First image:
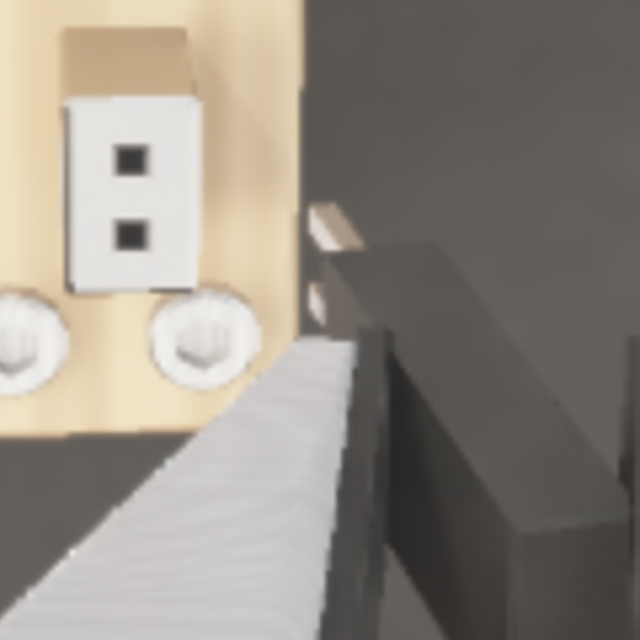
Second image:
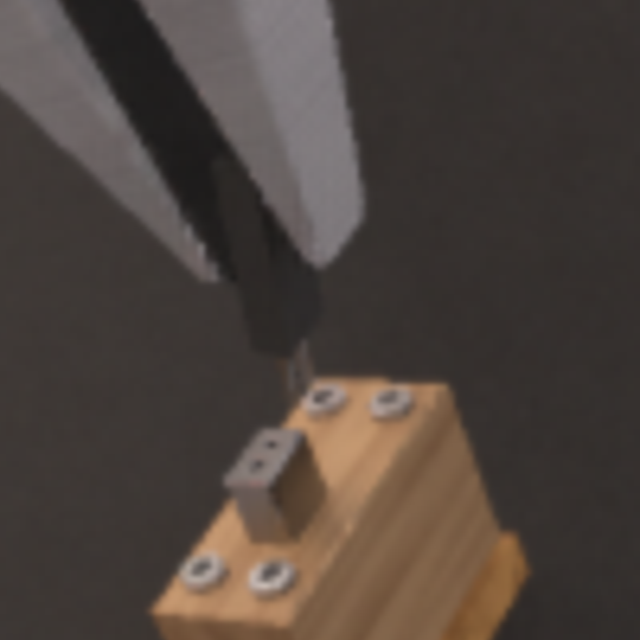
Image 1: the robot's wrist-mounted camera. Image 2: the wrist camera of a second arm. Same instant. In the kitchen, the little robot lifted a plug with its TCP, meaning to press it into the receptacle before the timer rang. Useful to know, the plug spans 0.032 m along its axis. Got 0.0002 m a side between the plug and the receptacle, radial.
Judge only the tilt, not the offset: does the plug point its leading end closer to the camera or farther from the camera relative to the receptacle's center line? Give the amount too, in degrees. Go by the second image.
Farther, 6 degrees
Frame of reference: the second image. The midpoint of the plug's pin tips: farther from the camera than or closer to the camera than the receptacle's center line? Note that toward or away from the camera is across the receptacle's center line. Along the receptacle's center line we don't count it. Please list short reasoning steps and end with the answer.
The second image: leading end at (302, 395), receptacle at (263, 453)
The first image: leading end at (321, 255), receptacle at (131, 200)
Let g be the gap along the axis, d the offset away from the second image's camera, and s the offset to the right in the second image
s ≈ 6.1 mm
In the second image it looks 4.1 mm out along the axis: 0.84 g + 0.55 d - 0.01 s = 4.1
In the first image it looks 3.2 mm out along the axis: 0.4 g - 0.76 d - 0.52 s = 3.2
Solving: g = 7.8 mm, d = -4.3 mm
Answer: Closer
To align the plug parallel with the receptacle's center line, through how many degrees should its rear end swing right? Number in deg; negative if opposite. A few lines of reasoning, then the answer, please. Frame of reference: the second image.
Leading end at (302, 395)
20 mm back along its center line: (269, 240)
If it were straight, that would be at (240, 238)
The difference has a component of 27.0 px right
At about 10.04 px/mm, that's 27.0 / 10.04 = 2.7 mm
Its rear end leans asin(2.7 / 20) = 8° that way, so its leading end points left
Answer: -8
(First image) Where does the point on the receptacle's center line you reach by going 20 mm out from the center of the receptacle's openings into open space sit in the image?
(156, 408)
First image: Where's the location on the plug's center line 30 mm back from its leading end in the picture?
(558, 602)
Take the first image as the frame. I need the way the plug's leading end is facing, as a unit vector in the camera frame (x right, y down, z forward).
[-0.36, -0.35, 0.86]
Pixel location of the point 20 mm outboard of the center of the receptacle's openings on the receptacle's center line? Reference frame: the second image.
(201, 304)
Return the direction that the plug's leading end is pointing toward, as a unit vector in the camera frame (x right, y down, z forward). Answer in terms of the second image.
[0.13, 0.71, 0.69]
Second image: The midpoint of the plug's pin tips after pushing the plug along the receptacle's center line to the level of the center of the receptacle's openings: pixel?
(324, 453)
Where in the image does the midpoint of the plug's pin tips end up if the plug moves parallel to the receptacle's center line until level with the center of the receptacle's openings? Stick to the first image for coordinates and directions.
(304, 181)
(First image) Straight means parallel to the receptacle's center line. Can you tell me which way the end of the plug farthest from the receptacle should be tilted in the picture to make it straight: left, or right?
Left
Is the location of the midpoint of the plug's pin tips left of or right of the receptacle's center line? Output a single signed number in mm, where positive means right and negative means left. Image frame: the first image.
7.5
